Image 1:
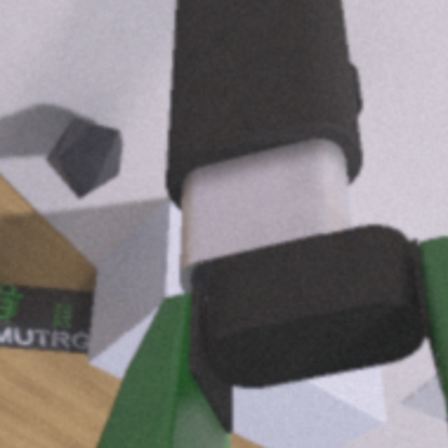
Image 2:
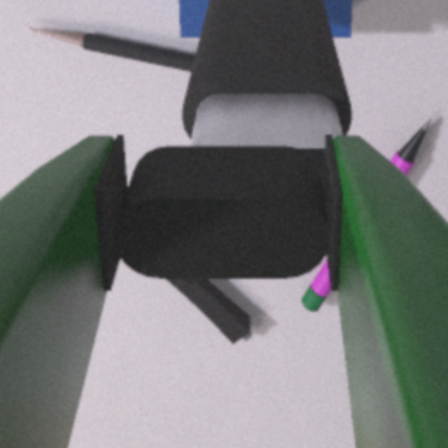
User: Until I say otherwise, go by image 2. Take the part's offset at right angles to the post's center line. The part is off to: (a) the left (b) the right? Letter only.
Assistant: a
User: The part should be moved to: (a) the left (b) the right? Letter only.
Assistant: b
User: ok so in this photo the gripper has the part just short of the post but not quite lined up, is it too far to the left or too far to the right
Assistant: too far to the left
